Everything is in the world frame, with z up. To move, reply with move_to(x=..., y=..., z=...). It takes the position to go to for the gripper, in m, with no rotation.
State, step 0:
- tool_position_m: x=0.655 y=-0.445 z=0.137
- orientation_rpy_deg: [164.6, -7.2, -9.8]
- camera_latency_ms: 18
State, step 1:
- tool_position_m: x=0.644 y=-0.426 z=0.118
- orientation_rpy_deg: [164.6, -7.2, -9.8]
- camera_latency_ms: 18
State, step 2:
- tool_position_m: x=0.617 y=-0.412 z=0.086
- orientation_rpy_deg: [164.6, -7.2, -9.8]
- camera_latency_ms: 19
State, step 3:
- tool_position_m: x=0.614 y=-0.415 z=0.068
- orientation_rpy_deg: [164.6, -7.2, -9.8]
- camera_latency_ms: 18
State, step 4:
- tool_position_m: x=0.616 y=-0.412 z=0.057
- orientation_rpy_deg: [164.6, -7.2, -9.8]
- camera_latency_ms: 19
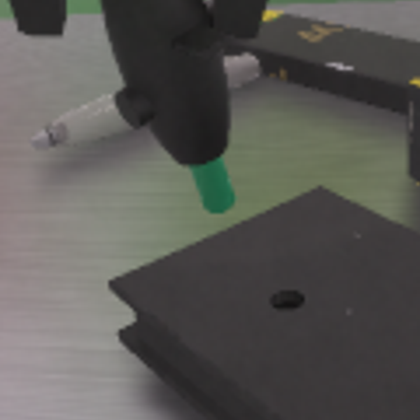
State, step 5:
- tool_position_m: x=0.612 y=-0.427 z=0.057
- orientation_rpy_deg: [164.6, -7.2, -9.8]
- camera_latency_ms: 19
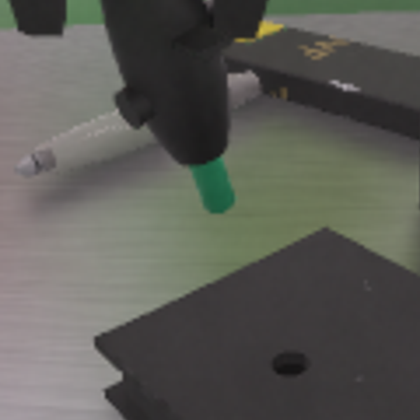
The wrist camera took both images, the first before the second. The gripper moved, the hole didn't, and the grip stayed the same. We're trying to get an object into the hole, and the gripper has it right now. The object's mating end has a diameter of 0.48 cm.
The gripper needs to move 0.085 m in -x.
move_to(x=0.527, y=-0.427, z=0.057)
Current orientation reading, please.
[164.6, -7.2, -9.8]
